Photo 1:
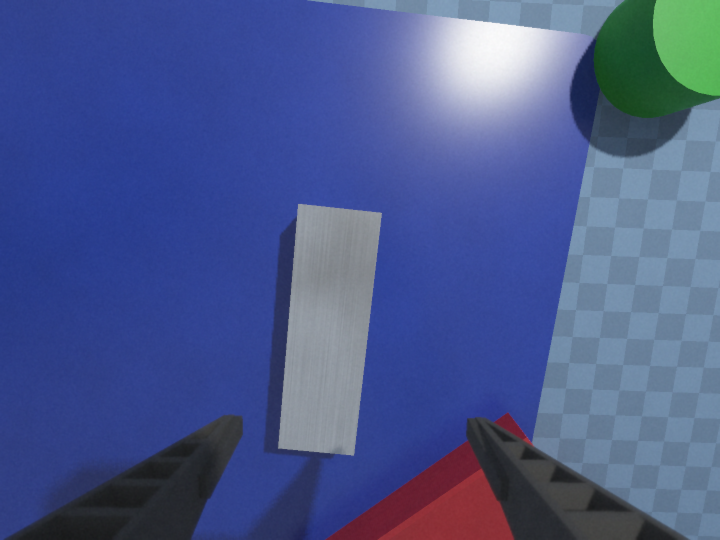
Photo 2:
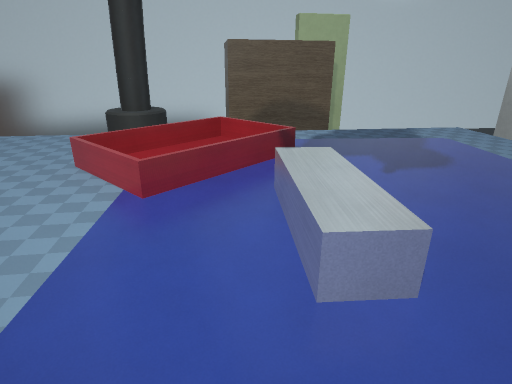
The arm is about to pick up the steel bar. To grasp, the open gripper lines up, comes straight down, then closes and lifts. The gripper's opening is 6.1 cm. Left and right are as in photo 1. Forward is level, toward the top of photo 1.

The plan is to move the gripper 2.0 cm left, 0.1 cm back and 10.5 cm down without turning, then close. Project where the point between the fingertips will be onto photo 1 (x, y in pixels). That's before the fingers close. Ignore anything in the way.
(320, 319)

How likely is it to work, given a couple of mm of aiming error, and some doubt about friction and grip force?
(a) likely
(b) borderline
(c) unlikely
a

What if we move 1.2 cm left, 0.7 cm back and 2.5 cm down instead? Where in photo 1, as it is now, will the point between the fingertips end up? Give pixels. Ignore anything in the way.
(319, 404)

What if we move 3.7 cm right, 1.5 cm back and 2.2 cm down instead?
(465, 430)
